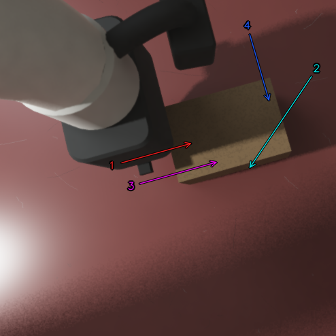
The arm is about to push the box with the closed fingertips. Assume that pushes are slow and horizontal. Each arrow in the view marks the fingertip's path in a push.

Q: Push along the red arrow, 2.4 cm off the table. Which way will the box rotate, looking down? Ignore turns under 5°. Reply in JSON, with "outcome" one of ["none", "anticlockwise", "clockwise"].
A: {"outcome": "none"}
